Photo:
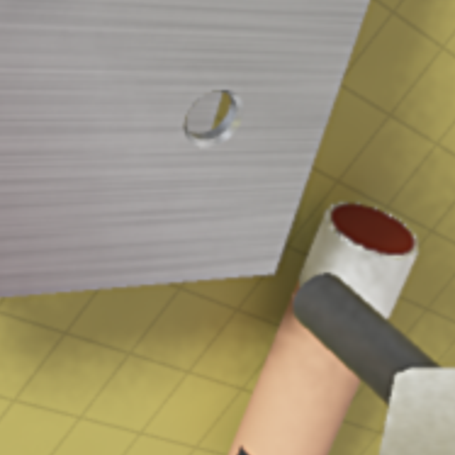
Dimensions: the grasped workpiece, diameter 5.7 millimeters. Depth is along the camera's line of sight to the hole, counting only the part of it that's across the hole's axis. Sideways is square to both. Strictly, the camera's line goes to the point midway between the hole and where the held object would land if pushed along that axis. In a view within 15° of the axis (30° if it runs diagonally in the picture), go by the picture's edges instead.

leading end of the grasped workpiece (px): x=319, y=299
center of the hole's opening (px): x=214, y=118
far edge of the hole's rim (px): x=227, y=134
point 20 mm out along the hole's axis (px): x=308, y=223
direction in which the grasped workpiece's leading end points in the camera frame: [-0.58, -0.48, 0.66]
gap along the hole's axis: 33 mm
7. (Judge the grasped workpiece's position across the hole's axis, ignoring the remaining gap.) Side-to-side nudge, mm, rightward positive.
4 mm
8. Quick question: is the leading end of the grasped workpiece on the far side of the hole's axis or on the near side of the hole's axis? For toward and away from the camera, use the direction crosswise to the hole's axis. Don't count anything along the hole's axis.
near side
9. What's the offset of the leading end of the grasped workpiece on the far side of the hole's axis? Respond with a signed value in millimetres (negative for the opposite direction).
-5
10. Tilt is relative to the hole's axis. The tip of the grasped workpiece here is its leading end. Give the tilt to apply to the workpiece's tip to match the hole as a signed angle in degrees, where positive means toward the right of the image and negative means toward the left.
+5°
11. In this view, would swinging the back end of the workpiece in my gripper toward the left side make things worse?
No
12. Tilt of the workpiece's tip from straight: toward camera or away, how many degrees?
Away, 8°
